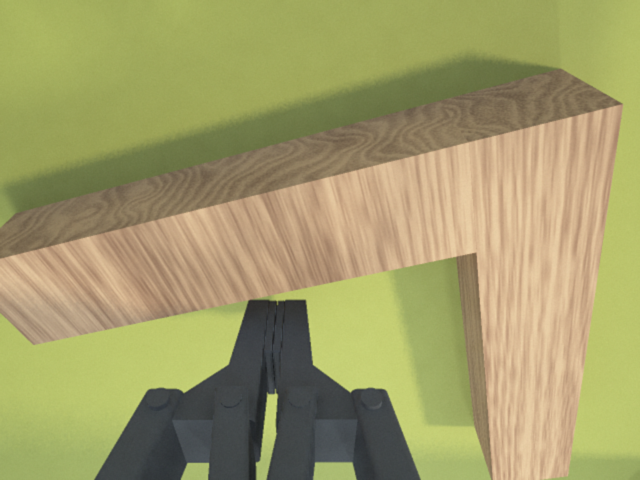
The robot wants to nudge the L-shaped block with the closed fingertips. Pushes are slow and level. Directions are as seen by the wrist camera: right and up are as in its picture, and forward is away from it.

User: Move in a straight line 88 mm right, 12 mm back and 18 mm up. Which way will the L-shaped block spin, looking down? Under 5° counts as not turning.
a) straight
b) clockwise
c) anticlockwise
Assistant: a

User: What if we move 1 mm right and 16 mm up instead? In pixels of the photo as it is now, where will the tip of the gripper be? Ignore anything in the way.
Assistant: (282, 265)

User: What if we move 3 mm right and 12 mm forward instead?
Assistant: (292, 315)

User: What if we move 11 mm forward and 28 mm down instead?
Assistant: (282, 404)
